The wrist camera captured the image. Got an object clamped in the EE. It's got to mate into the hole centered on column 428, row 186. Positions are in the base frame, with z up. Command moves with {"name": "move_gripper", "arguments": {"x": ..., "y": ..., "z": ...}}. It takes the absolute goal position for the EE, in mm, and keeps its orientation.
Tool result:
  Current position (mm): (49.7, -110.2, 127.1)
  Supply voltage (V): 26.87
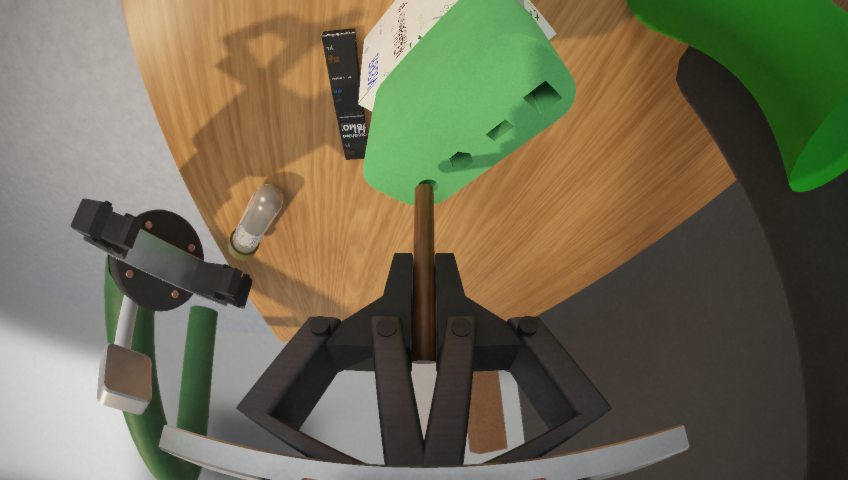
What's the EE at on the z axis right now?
127.1 mm
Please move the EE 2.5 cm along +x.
{"name": "move_gripper", "arguments": {"x": 74.7, "y": -110.2, "z": 127.1}}
